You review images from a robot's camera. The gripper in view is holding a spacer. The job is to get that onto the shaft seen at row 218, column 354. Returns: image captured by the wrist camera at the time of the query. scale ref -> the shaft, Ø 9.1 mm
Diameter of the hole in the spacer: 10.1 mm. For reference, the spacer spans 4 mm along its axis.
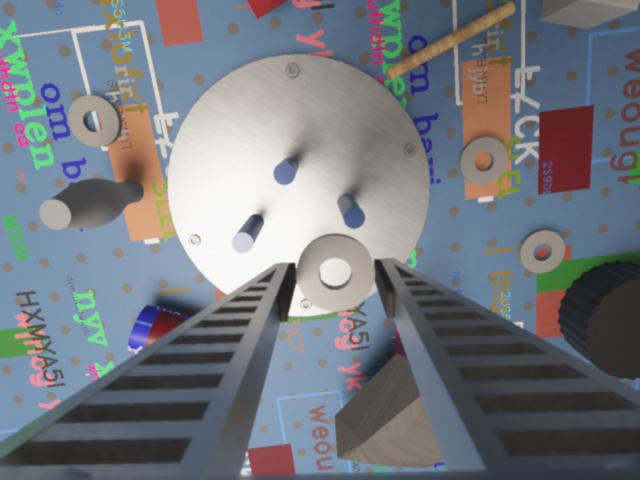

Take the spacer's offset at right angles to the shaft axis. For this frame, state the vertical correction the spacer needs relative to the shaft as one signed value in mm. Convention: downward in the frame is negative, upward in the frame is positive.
+7.6 mm

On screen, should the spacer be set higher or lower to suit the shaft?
higher

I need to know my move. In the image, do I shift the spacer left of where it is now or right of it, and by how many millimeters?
Right of it, 10.5 mm

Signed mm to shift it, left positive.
-10.5 mm
